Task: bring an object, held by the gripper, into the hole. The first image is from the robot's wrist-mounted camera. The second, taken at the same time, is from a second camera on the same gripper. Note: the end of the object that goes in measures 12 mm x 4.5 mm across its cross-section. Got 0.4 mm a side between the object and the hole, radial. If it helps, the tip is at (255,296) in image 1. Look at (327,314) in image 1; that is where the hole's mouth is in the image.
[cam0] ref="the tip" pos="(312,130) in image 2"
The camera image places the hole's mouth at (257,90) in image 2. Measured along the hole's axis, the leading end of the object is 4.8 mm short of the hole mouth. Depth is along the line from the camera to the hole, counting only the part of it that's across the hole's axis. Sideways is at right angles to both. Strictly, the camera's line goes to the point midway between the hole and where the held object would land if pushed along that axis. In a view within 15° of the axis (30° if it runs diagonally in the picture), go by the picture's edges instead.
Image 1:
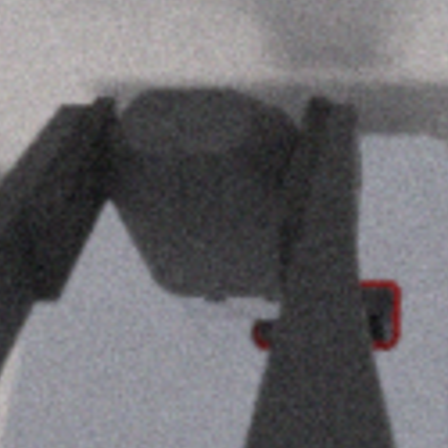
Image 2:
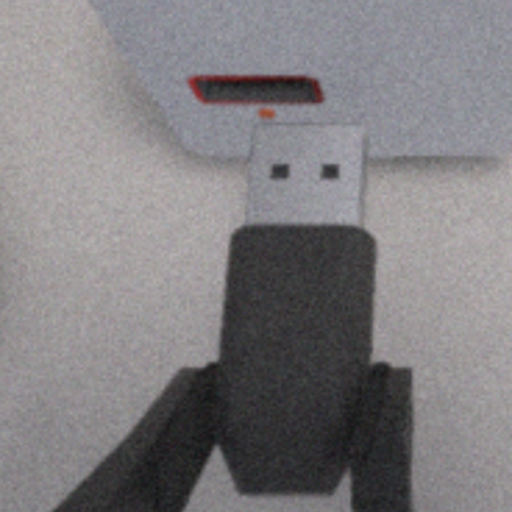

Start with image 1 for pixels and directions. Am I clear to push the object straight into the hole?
No. Move the object 5.6 mm to the right and 3.0 mm nearer to the camera. Then slide it straight in.
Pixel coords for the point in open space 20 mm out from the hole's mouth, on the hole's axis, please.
(305,247)
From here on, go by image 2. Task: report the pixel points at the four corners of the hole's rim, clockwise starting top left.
(193,79), (310,79), (318,100), (205,101)
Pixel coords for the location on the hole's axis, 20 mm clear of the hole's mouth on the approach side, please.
(239,262)
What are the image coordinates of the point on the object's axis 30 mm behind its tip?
(292,409)
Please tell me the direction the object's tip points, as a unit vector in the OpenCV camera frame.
[0.00, -0.93, 0.37]
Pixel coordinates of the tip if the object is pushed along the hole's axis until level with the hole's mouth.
(315,91)
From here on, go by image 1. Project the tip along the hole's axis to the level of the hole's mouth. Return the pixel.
(261,310)
